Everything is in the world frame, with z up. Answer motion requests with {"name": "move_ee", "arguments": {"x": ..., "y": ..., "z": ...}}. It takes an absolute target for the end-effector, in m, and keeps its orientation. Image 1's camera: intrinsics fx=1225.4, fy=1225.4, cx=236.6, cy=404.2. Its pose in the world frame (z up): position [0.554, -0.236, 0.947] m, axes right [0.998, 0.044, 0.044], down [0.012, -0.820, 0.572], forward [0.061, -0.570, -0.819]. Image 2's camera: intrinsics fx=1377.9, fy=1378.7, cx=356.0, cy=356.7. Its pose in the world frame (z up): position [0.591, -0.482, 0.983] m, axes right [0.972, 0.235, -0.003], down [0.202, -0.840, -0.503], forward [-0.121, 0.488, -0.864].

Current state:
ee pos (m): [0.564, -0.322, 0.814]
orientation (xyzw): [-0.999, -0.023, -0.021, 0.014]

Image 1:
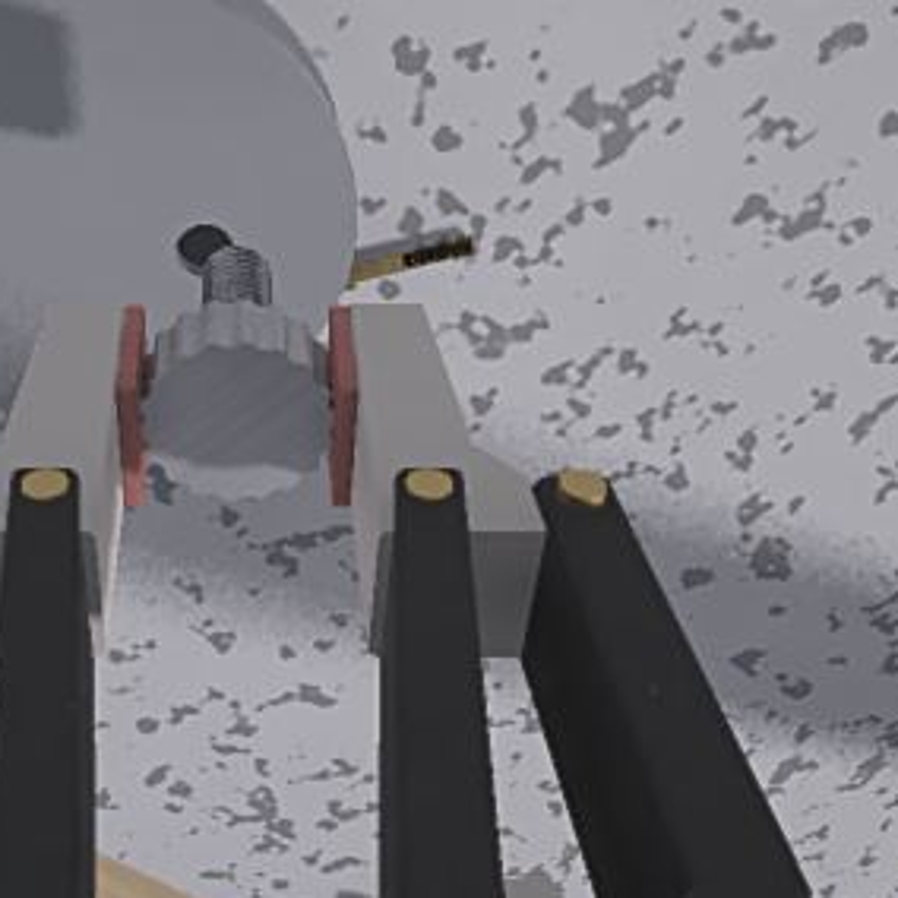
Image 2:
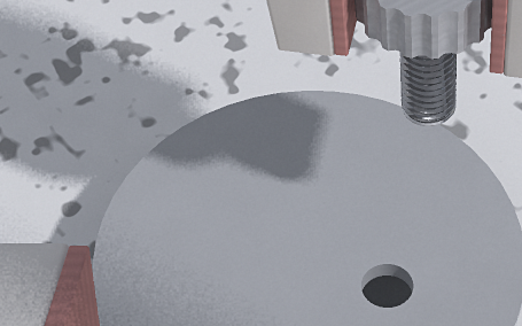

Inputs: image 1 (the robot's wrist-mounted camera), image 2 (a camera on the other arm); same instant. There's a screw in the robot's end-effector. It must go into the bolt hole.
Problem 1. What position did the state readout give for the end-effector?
[0.564, -0.322, 0.814]
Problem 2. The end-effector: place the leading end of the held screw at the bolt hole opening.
{"name": "move_ee", "arguments": {"x": 0.561, "y": -0.338, "z": 0.777}}
